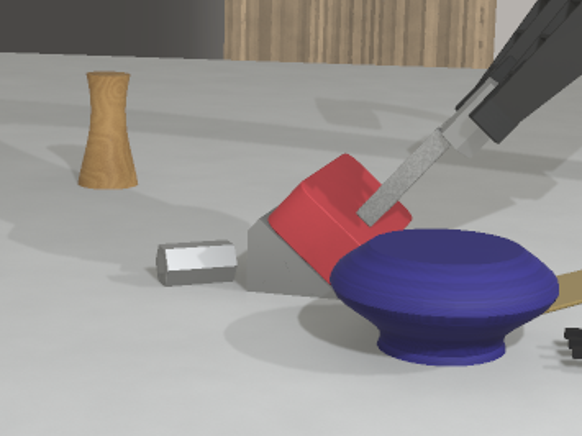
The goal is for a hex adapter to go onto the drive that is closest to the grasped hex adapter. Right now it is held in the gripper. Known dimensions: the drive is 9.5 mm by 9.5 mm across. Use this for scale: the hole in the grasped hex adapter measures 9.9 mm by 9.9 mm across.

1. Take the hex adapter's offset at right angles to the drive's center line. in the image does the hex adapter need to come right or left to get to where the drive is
left
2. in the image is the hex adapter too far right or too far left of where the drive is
too far right
